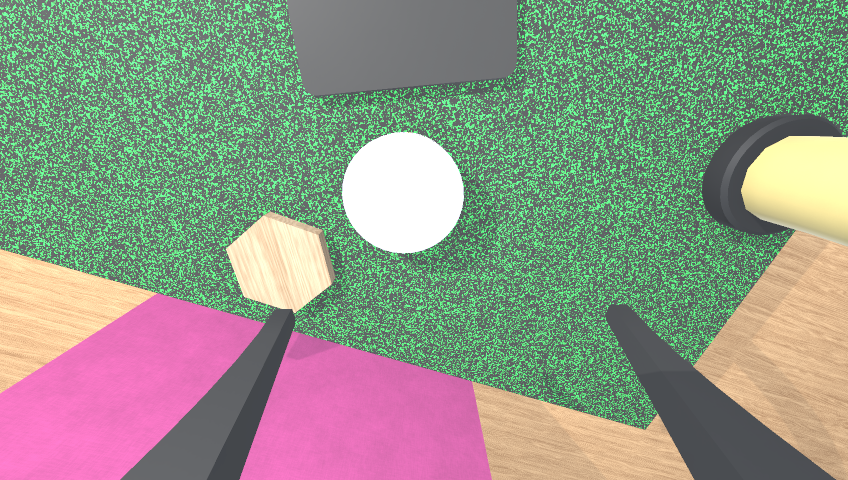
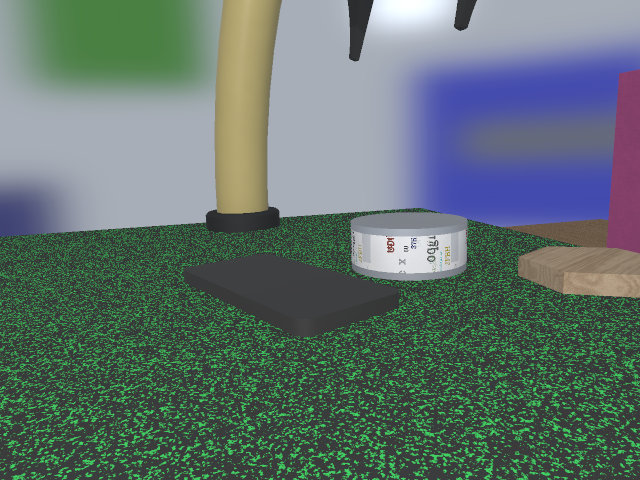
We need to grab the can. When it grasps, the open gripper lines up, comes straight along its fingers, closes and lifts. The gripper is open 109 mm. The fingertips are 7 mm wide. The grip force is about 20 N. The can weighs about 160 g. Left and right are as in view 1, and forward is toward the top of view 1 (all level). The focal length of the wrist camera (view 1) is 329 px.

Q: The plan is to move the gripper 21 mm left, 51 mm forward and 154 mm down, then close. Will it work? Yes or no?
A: No

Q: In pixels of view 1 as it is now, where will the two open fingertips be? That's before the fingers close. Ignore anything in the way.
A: (332, 141) and (480, 139)

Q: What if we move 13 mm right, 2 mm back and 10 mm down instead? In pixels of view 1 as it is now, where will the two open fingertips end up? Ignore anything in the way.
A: (339, 303) and (626, 299)

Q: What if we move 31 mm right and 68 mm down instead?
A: (397, 246) and (597, 243)
